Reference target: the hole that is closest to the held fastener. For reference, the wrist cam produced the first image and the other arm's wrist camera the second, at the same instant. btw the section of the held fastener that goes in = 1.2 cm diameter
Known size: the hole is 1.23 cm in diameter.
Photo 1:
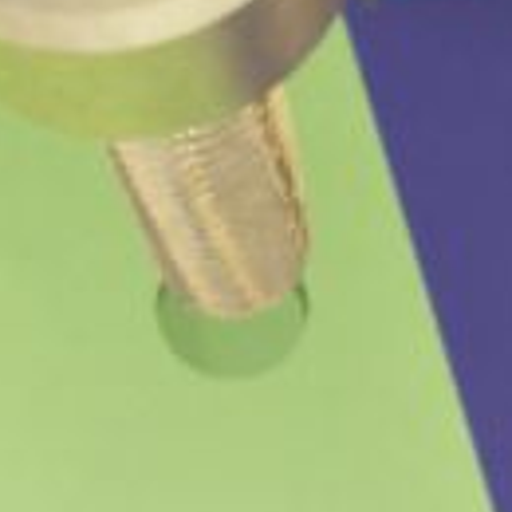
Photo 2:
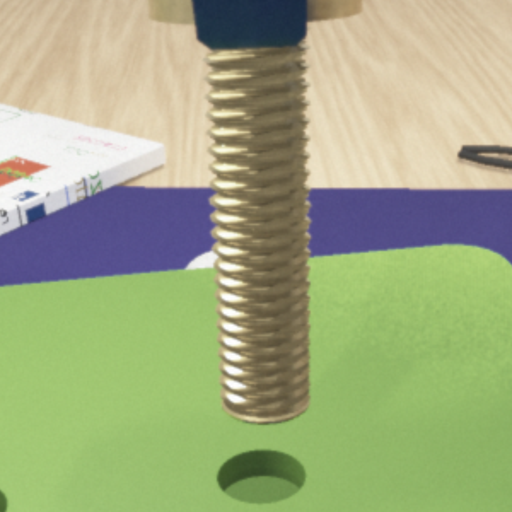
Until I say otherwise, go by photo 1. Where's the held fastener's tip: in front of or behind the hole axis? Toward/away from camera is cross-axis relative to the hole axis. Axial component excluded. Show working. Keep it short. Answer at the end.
Photo 1: bottom at (232, 245), hole at (231, 306)
Photo 2: bottom at (265, 405), hole at (261, 475)
Let g be the gap along the axis, d the offset away from photo 1's camera, and s the offset to the right in photo 1
s ≈ -0.1 mm
In photo 1 it looks 4.5 mm out along the axis: 0.32 g + 0.95 d = 4.5
In photo 2 it looks 9.2 mm out along the axis: 0.79 g - 0.09 d - 0.6 s = 9.2
Solving: g = 11.7 mm, d = 0.8 mm
Answer: Behind
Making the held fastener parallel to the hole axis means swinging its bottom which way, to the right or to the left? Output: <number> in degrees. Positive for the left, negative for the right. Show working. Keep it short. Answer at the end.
Bottom at (232, 245)
30 mm back along its center line: (179, 74)
If it were straight, that would be at (238, 69)
The difference has a component of 58.0 px to the left
At about 16.82 px/mm, that's 58.0 / 16.82 = 3.4 mm
Its tail end leans asin(3.4 / 30) = 7° that way, so its bottom points to the right
Answer: 7
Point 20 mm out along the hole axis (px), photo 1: (234, 215)
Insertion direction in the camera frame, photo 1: [0.03, 0.35, 0.94]
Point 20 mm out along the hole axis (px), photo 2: (256, 349)
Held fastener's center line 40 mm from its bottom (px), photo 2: (257, 79)
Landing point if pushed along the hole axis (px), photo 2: (267, 475)
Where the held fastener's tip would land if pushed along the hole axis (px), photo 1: (231, 295)
